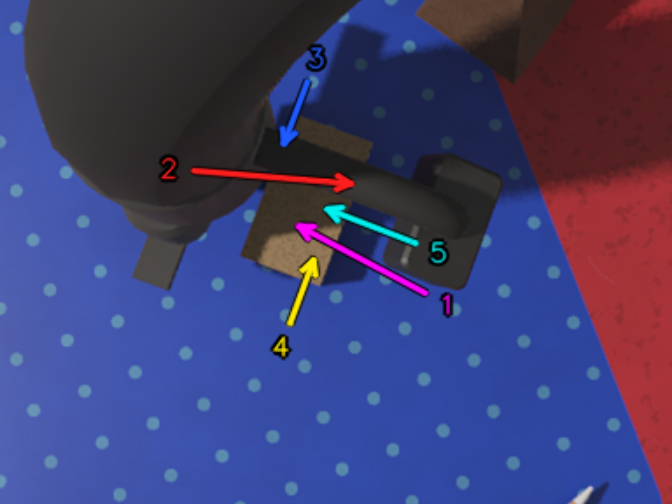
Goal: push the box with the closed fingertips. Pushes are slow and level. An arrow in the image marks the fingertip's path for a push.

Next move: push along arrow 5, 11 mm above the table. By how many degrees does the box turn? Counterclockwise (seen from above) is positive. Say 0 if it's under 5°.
0
